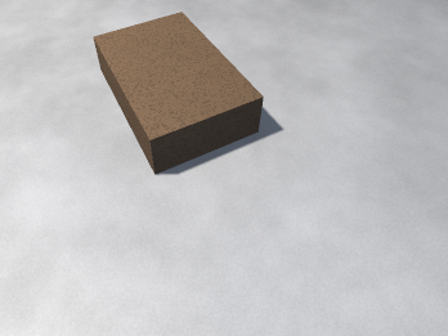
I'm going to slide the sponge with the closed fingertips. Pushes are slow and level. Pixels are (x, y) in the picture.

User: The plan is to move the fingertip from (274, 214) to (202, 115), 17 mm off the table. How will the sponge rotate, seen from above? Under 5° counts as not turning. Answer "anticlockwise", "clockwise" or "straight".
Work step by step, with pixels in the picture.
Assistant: In the picture, it goes mostly up.
The center of mass is at (170, 81). Projected to the push's height, it's at (169, 74).
The push's line passes through the center of mass.
Pushing up, through the center of mass, slides it with almost no turn.
Answer: straight
